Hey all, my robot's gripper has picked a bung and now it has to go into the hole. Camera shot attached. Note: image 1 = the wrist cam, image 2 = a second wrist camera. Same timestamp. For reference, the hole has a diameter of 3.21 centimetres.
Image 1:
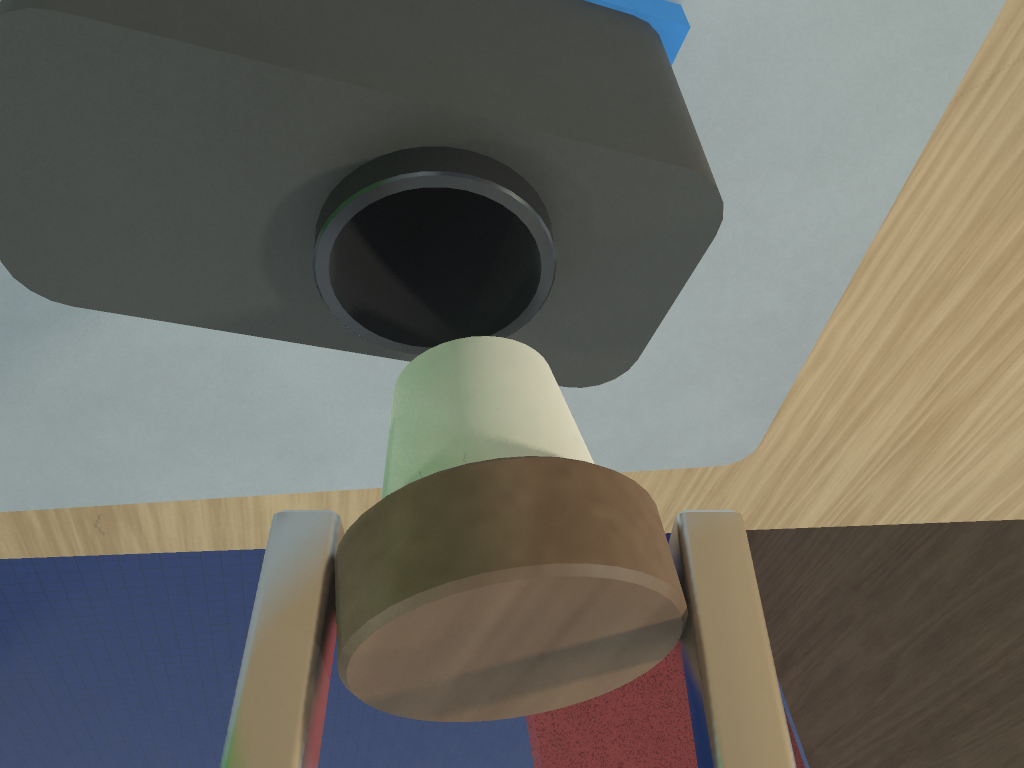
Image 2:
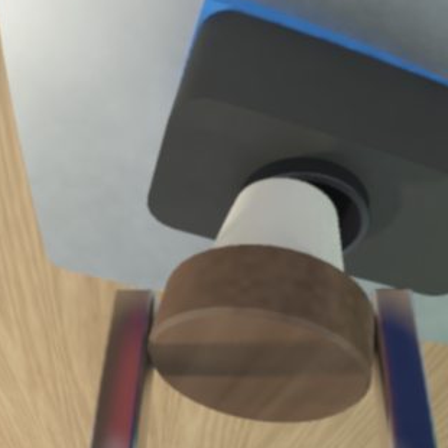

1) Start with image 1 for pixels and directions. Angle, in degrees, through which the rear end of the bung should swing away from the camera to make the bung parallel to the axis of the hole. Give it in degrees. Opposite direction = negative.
-1.3
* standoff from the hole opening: 11.4 mm
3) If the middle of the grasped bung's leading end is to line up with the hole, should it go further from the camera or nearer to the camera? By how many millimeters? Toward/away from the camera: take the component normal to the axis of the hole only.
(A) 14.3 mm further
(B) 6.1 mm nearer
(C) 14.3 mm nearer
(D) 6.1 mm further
C
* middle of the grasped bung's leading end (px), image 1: [473, 391]
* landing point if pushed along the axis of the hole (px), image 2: [287, 184]
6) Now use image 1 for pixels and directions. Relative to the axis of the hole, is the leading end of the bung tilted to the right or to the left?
left
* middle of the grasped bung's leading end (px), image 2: [285, 217]
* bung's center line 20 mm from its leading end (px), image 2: [273, 282]
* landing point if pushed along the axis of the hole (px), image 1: [470, 338]
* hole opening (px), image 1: [436, 274]
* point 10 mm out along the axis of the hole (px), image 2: [301, 251]
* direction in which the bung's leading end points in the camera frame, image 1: [-0.15, -0.76, 0.63]
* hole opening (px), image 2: [303, 223]
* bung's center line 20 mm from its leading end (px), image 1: [491, 499]
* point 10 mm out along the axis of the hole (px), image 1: [437, 321]
